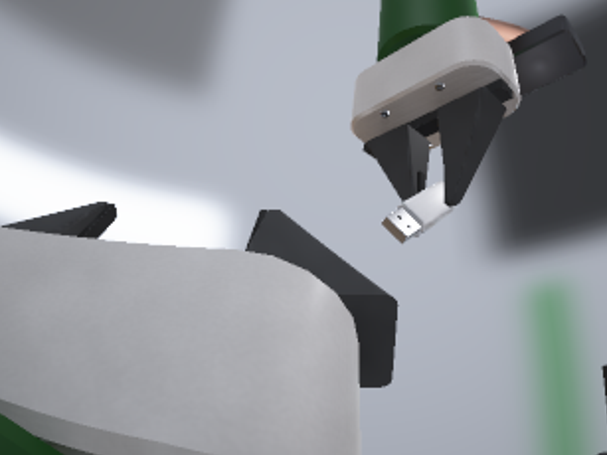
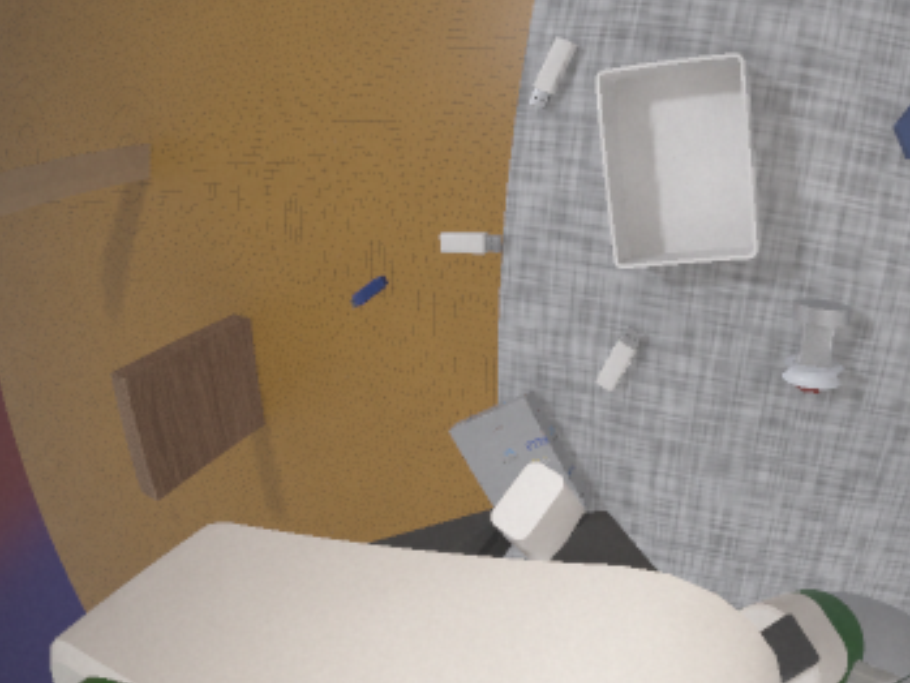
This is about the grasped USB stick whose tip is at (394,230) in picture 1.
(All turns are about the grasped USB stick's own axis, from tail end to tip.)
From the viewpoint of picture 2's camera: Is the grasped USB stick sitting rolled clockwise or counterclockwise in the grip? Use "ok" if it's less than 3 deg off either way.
clockwise

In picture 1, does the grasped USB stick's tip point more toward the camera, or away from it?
toward

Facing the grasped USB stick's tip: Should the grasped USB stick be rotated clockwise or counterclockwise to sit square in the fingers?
clockwise

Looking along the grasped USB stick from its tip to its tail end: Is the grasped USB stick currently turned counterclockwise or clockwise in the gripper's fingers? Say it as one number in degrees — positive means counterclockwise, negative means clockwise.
28.5
